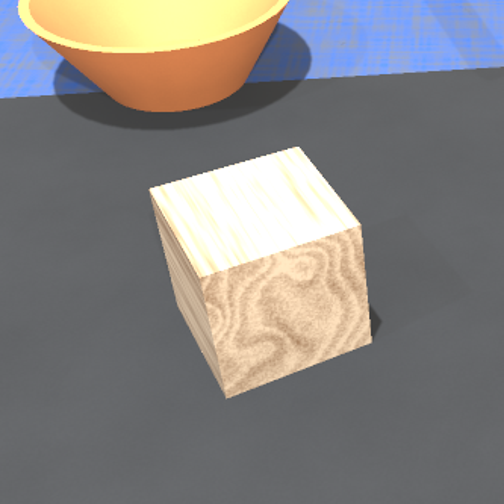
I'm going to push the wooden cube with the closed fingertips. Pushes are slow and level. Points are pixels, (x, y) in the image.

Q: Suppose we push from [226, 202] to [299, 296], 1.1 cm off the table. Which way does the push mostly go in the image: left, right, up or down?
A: down

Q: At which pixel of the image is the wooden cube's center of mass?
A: [263, 268]

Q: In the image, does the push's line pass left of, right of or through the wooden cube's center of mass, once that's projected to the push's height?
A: Right of it

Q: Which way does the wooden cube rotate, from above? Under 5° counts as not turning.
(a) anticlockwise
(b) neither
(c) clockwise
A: c
